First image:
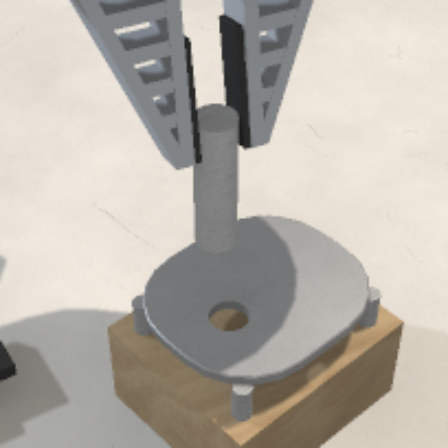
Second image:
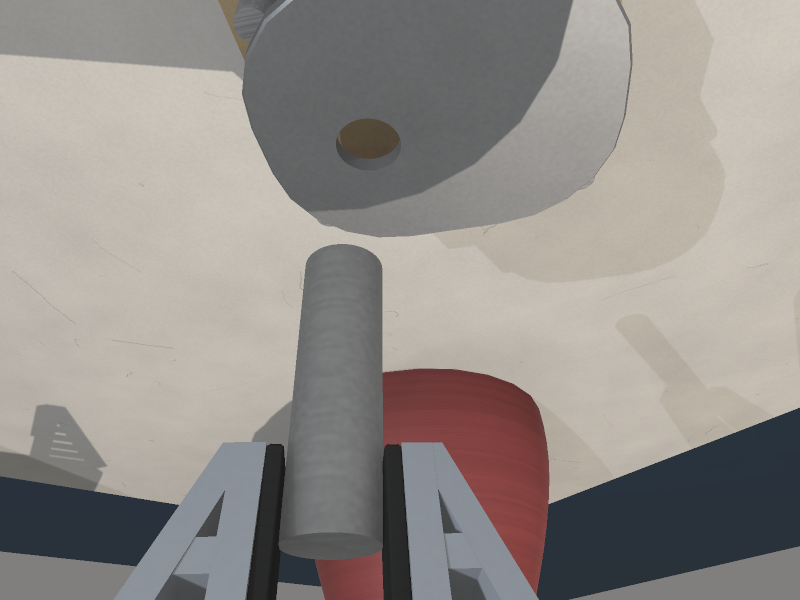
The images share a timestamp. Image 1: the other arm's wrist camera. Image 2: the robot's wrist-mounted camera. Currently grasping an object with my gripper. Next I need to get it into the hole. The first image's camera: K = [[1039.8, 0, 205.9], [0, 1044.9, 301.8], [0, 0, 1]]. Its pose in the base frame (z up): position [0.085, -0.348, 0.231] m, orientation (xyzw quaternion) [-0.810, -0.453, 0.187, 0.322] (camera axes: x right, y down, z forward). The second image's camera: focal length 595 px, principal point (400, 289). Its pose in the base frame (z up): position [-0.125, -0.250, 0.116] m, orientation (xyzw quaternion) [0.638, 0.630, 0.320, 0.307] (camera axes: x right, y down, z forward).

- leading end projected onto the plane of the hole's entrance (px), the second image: (350, 137)

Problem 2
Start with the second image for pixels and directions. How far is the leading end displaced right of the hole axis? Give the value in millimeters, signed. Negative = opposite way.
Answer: -3

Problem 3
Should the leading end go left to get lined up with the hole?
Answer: no
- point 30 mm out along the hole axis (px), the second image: (365, 299)
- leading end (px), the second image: (344, 269)
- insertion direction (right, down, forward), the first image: [0.01, 0.69, 0.72]
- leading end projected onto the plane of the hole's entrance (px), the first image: (216, 316)
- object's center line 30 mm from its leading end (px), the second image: (332, 507)
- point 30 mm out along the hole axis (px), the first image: (229, 225)

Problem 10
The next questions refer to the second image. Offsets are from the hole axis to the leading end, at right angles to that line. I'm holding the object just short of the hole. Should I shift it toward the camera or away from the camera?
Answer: I should shift it away from the camera.

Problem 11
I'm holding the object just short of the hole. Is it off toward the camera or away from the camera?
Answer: It's off toward the camera.
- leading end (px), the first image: (216, 237)
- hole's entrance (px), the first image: (229, 315)
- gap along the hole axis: 26 mm
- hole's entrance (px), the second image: (368, 145)
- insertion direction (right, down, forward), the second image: [-0.02, -0.79, 0.61]
